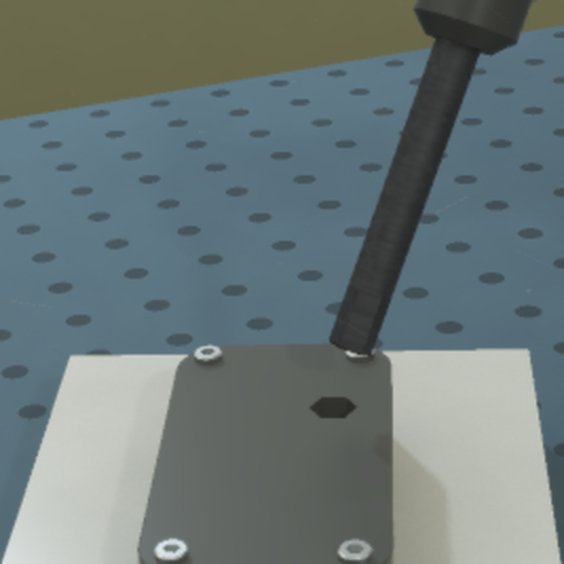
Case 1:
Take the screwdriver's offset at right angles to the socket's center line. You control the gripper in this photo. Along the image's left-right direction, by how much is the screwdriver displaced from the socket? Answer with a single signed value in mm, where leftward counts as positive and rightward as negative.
-2.9 mm
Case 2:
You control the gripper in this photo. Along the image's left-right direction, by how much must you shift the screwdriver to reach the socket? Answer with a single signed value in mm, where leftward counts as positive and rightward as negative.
+2.9 mm
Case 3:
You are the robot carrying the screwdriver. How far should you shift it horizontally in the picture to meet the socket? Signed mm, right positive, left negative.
-2.9 mm
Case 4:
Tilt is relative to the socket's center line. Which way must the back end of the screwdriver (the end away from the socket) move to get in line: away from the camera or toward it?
Toward it
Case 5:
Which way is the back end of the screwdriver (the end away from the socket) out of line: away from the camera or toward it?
Away from the camera
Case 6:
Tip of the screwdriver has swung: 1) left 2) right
1
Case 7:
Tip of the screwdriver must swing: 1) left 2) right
2
